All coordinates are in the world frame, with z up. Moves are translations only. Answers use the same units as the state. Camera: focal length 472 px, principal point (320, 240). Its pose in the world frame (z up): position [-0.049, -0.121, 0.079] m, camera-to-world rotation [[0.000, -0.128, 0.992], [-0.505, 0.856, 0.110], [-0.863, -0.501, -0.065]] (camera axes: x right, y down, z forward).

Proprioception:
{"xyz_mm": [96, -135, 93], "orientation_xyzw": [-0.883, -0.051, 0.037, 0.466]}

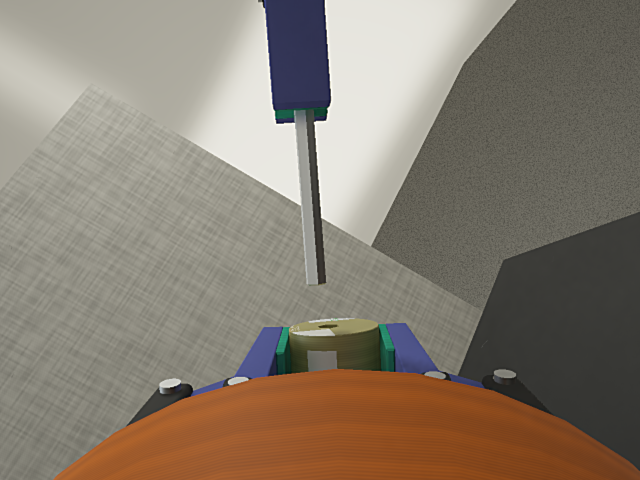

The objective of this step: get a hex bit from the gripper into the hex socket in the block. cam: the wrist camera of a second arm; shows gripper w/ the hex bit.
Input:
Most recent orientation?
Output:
[-0.883, -0.051, 0.037, 0.466]
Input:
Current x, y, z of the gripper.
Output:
[96, -135, 93]
